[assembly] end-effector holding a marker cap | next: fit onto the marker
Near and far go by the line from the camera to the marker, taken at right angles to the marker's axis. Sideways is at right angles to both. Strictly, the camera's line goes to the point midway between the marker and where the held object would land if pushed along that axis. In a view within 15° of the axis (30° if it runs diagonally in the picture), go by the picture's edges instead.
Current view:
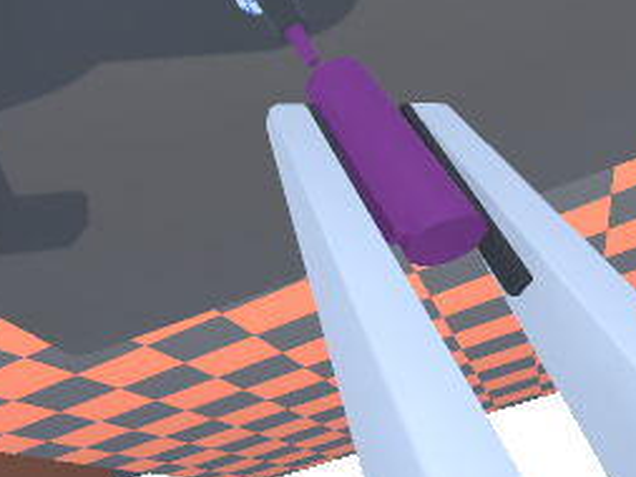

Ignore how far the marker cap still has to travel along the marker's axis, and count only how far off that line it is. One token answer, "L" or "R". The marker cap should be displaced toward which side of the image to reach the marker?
L
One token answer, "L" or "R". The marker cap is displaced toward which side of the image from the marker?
R
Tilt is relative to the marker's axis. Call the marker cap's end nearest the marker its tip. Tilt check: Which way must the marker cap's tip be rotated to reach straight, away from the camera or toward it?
The tip must be rotated 7.1° toward the camera.
